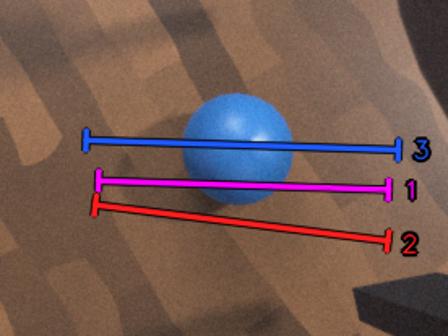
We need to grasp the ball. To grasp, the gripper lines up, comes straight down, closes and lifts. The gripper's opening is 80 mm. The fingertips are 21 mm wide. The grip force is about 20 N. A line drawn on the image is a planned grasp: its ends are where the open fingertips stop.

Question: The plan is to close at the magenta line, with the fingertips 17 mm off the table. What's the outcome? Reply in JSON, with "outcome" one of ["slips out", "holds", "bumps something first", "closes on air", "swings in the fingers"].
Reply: {"outcome": "holds"}
